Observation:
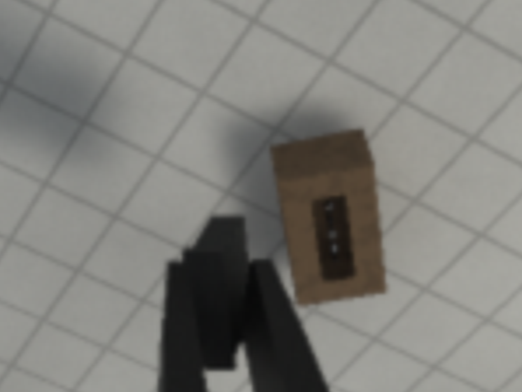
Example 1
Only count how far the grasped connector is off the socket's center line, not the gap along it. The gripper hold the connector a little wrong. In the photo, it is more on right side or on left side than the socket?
Left side

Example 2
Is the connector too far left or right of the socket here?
left

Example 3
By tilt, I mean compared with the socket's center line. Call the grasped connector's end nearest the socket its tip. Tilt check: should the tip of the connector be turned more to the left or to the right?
left

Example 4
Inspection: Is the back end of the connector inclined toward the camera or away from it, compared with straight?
The back end is inclined 16° toward the camera.

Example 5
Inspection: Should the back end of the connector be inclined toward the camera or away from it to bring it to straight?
The back end should be inclined 16° away from the camera.

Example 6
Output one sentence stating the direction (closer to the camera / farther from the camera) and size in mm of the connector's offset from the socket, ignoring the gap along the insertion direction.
The connector is 9.6 mm closer to the camera.

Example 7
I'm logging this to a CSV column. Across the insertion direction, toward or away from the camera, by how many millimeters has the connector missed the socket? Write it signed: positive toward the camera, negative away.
9.6

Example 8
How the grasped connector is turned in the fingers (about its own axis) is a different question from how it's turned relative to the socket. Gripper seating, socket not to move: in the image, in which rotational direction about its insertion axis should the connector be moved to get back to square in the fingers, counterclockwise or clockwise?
Clockwise

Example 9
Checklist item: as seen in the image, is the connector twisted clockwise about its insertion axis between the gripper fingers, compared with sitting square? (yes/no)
No
